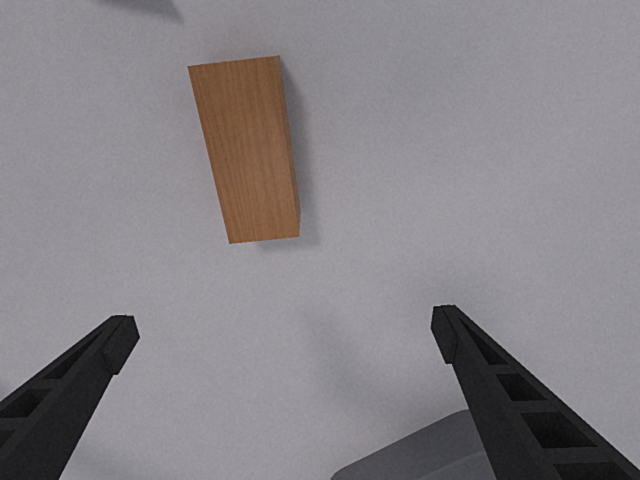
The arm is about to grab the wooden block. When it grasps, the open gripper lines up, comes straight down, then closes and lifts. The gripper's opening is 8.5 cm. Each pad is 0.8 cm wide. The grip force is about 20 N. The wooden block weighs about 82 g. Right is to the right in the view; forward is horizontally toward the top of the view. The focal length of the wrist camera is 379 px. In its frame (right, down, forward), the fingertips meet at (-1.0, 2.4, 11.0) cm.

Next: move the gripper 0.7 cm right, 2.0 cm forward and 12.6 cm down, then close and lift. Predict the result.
A finger hits the wooden block on the way in.

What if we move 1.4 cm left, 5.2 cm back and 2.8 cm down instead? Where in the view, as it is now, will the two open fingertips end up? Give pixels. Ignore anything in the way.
(158, 382) and (363, 375)

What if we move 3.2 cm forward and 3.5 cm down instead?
(159, 180) and (414, 173)
